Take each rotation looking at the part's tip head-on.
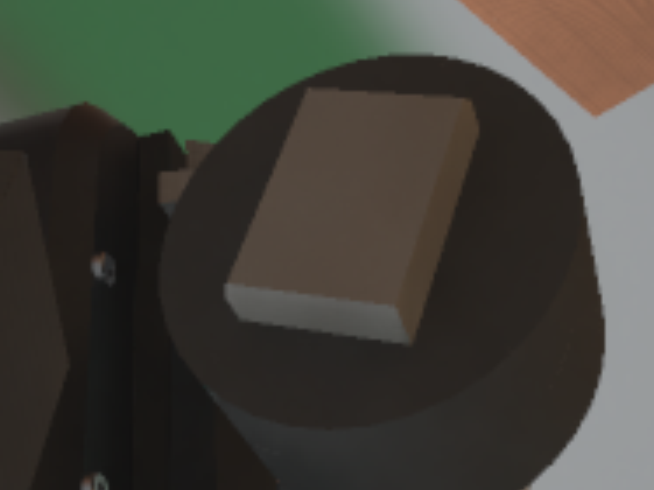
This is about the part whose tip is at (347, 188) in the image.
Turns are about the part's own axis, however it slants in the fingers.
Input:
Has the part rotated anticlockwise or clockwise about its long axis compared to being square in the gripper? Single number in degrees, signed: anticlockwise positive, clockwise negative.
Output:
-21.6

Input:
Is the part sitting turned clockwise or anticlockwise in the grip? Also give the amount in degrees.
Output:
21.6° clockwise
